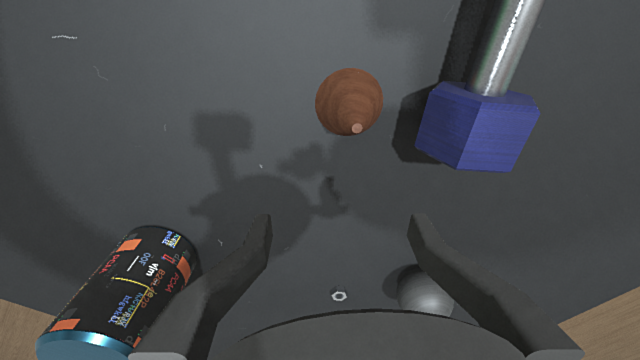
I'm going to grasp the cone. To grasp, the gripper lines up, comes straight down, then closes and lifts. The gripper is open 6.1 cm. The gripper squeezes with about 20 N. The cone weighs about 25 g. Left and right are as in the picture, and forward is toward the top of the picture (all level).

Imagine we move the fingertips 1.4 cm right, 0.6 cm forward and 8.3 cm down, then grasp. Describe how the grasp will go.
It slips out as the fingers close.

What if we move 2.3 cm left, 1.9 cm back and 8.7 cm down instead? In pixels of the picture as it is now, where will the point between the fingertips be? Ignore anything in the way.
[301, 167]

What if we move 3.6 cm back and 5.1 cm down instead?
[332, 215]
